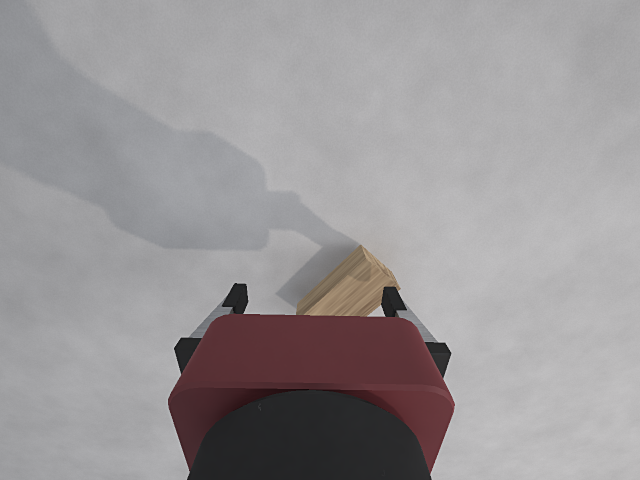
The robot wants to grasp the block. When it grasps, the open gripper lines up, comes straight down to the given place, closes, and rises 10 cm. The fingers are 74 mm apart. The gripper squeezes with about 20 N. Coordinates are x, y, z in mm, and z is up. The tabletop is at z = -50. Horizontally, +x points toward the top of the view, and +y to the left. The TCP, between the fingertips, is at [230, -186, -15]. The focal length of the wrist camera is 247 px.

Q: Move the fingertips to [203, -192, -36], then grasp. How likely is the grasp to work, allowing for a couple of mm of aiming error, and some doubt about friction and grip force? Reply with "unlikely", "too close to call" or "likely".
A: likely

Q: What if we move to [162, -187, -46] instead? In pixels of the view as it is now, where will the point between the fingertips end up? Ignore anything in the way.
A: [317, 343]

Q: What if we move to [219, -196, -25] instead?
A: [332, 298]

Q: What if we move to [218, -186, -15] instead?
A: [315, 311]

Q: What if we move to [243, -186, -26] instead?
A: [315, 263]

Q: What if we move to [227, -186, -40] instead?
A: [315, 274]

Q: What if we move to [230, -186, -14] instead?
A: [315, 295]
